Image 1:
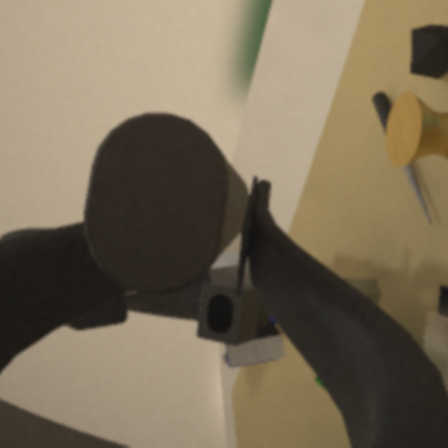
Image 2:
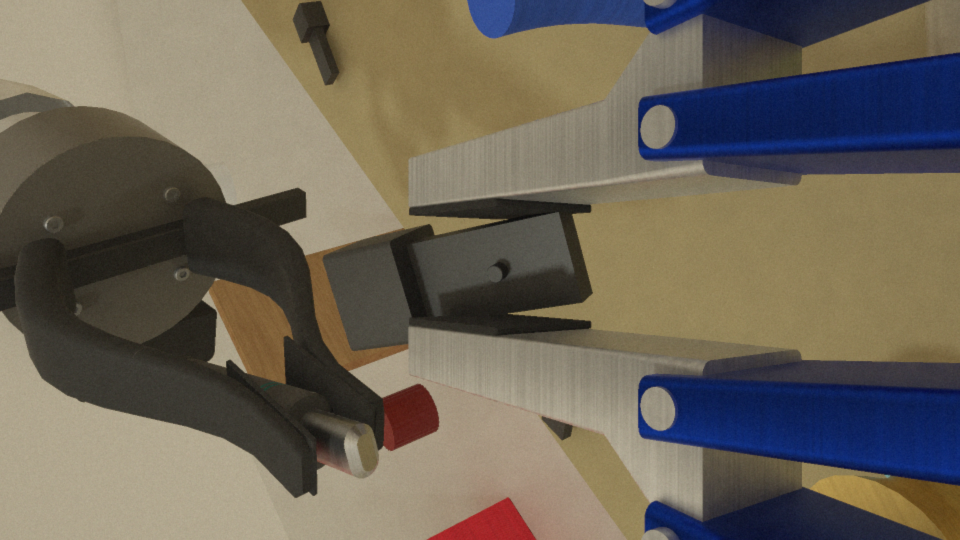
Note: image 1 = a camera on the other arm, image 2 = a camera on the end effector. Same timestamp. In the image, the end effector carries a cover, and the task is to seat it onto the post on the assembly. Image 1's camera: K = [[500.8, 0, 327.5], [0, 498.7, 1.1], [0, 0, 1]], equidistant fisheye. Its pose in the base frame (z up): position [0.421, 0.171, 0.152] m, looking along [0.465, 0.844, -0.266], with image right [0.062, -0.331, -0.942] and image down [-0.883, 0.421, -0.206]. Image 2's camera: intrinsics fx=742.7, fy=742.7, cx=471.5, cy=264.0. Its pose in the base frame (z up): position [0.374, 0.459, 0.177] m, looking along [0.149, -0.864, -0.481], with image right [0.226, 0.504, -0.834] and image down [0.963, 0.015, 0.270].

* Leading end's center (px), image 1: (220, 314)
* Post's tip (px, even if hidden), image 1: (226, 205)
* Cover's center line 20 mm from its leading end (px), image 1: (242, 310)
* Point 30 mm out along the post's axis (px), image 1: (232, 205)
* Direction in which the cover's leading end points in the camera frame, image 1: [-0.18, -0.50, -0.84]
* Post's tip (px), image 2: (367, 452)
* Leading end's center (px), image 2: (358, 293)
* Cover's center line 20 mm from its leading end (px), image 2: (446, 277)
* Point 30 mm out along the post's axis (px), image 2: (465, 488)
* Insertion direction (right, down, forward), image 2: [-0.68, -0.02, 0.73]
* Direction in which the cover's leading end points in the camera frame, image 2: [-0.84, 0.16, 0.51]
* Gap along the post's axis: 9.3 mm
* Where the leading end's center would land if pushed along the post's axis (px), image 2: (331, 291)
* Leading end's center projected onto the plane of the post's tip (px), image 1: (217, 320)
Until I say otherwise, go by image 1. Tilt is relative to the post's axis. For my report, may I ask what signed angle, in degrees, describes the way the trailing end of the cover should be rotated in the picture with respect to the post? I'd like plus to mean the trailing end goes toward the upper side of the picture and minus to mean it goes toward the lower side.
+7°
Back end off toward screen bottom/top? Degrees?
Toward screen bottom, 7°
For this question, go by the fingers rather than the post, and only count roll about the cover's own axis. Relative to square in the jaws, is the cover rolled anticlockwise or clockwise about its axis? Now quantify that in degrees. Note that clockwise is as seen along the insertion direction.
16° anticlockwise
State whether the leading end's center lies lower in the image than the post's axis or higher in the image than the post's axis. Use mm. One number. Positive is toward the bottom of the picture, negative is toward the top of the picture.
34.6
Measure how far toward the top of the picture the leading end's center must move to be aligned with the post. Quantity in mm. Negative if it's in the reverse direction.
34.6
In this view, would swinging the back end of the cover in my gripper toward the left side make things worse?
No
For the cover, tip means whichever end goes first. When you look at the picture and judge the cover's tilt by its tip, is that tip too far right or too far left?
The tip is too far left.
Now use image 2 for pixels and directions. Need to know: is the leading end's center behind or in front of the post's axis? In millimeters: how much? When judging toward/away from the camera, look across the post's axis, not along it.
18.1 mm in front
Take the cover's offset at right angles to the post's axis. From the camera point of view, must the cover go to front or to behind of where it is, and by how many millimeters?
To behind, 18.1 mm
